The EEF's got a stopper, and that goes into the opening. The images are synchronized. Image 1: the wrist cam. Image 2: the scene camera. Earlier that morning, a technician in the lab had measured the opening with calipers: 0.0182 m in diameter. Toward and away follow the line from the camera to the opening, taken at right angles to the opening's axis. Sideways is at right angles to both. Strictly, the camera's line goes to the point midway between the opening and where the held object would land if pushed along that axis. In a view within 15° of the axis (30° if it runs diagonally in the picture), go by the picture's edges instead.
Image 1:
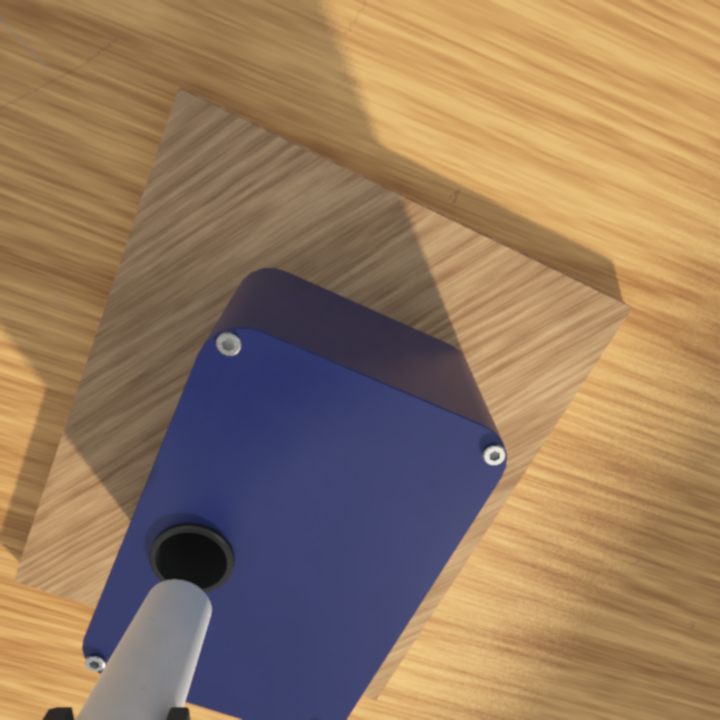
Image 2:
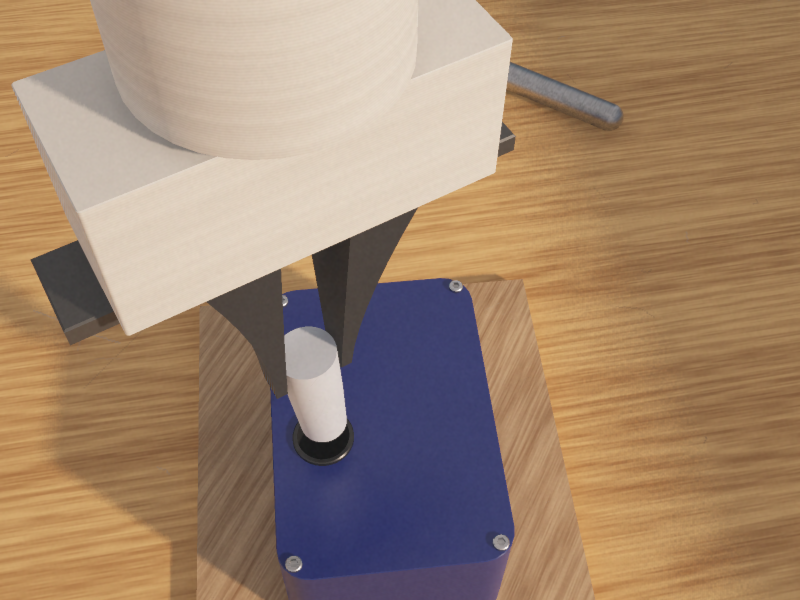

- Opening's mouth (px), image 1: [191, 561]
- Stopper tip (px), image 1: [179, 606]
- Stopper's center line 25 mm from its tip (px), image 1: [140, 695]
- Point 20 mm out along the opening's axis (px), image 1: [170, 621]
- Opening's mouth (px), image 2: [323, 435]
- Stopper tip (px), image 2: [323, 421]
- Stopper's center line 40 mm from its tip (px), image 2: [307, 359]
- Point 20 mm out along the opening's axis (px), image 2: [319, 407]
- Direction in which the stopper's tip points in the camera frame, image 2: [0.06, 0.58, 0.82]
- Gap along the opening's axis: 13.4 mm
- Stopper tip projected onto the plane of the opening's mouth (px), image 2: [325, 439]
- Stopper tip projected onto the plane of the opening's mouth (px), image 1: [192, 567]
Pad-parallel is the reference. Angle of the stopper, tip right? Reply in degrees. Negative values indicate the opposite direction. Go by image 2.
+3
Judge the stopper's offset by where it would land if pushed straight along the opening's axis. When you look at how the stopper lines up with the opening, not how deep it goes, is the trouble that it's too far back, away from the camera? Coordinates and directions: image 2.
No
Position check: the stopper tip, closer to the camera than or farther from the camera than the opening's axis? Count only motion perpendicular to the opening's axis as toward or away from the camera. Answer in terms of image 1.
Farther
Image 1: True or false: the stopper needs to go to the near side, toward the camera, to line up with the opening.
True
